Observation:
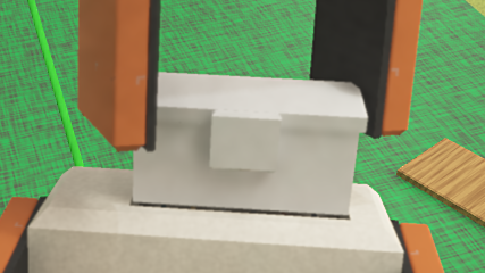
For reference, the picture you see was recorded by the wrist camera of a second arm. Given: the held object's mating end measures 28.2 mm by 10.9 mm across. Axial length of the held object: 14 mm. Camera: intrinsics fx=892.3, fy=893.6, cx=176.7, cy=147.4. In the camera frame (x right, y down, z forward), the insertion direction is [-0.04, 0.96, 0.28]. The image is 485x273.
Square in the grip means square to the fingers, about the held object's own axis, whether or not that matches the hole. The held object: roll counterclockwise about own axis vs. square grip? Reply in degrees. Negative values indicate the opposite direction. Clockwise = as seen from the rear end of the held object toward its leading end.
-23

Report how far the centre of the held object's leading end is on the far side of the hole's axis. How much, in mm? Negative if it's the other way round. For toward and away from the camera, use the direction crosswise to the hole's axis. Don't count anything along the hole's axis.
0.3

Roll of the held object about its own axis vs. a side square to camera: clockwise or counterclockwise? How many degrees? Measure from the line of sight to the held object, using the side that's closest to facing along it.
1 degree counterclockwise

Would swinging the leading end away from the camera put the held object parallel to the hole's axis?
no

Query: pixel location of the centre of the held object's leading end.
x=240, y=190

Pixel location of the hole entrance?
x=239, y=198

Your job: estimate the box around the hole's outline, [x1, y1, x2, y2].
[129, 178, 351, 220]

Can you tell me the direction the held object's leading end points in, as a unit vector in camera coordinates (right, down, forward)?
[-0.03, 0.90, 0.44]

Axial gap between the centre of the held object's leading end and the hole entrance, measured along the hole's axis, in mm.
1.0 mm

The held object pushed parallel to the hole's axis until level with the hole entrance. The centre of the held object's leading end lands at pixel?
x=239, y=197

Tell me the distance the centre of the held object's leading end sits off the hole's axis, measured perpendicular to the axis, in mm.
0.3
